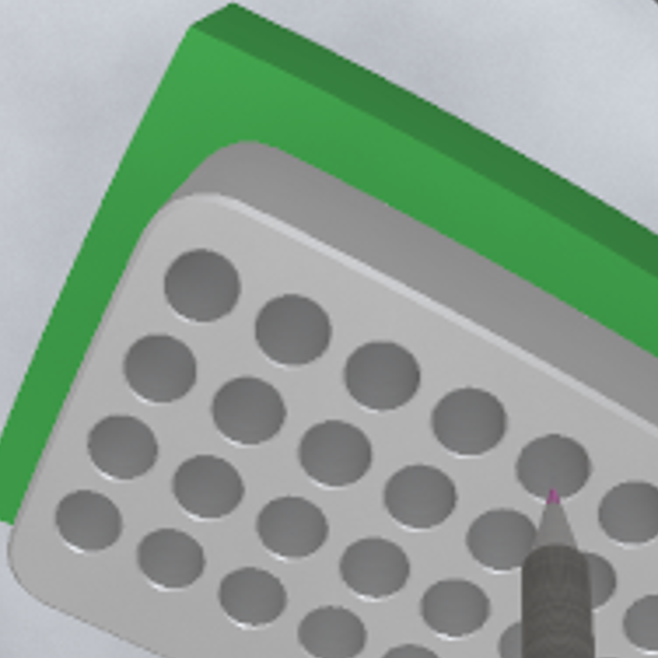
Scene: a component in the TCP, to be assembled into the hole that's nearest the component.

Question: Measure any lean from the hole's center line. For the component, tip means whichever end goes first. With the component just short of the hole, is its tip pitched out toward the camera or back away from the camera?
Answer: Out toward the camera

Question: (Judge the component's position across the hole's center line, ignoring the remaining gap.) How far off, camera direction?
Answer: 3.0 mm too far from the camera.
